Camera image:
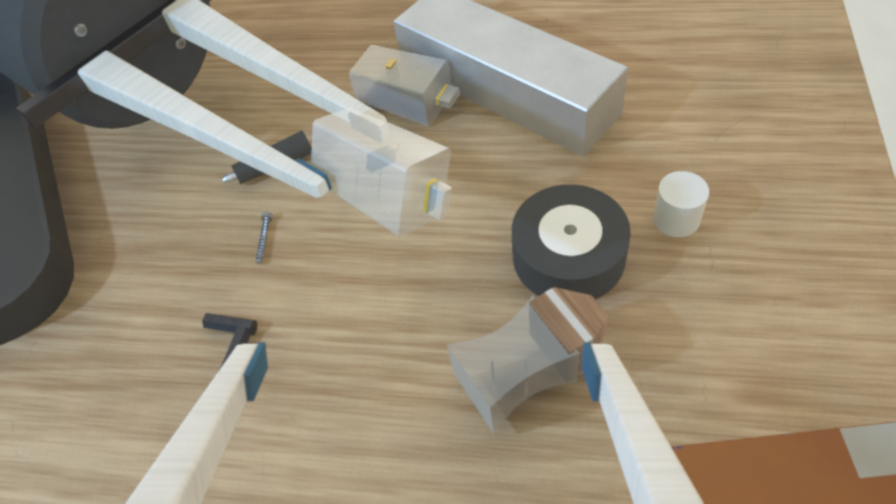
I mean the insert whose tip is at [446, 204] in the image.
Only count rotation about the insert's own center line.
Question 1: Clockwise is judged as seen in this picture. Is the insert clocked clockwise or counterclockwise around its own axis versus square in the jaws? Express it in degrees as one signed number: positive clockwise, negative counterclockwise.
24
